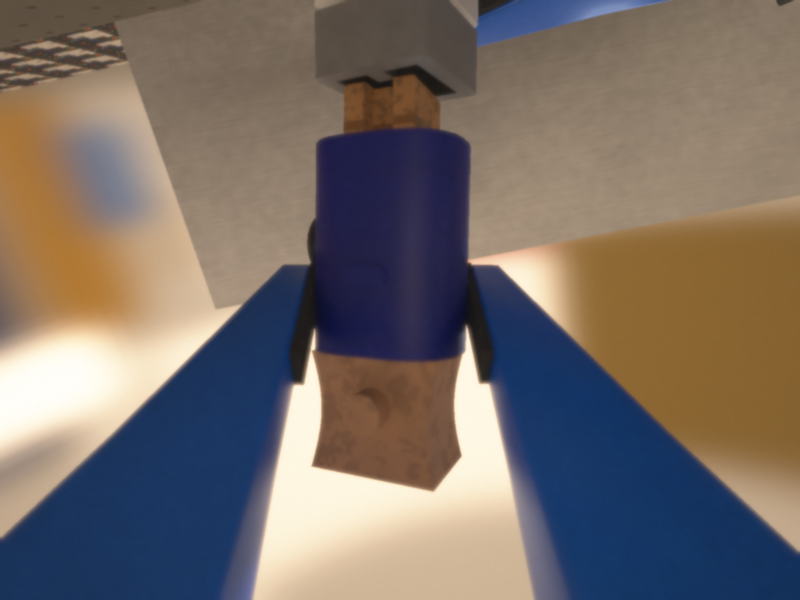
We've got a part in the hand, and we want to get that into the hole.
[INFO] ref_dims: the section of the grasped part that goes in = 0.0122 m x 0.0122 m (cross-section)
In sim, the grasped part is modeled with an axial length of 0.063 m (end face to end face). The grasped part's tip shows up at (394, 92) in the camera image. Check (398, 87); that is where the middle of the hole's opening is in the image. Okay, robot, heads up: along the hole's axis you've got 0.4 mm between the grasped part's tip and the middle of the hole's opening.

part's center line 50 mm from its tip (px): (390, 388)
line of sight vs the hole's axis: 72°
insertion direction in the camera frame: [0.00, -1.00, -0.10]
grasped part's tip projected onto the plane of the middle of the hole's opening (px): (394, 90)
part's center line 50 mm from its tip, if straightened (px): (393, 385)
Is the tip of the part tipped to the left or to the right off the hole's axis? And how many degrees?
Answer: right, 1°
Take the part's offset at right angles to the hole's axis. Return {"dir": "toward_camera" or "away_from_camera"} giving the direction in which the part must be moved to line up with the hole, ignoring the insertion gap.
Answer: {"dir": "toward_camera"}
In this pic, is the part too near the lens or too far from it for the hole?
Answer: Too far
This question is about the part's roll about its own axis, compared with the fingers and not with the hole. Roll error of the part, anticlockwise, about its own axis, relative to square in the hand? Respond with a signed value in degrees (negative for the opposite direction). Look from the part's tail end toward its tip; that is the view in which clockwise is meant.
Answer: +25
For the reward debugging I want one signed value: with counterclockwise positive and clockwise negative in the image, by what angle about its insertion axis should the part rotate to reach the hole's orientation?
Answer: 7°
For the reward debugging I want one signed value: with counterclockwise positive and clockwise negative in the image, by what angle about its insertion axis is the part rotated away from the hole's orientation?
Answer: -7°
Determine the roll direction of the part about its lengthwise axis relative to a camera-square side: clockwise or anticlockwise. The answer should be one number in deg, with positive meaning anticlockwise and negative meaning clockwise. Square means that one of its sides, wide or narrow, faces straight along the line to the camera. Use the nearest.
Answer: +24
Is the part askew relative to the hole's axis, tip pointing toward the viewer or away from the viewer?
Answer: away
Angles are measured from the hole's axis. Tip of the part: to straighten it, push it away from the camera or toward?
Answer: Toward
